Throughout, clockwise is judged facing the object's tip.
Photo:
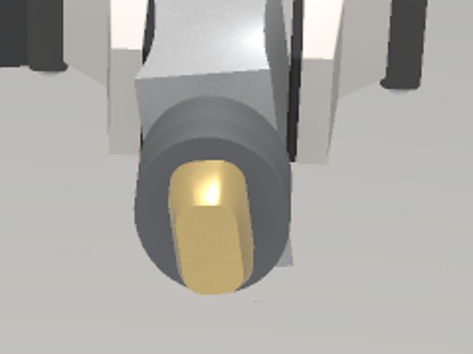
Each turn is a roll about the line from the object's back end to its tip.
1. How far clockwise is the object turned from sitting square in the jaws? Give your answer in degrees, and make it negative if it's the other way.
-8.4

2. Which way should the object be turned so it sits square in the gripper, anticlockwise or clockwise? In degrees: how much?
8.4 deg clockwise
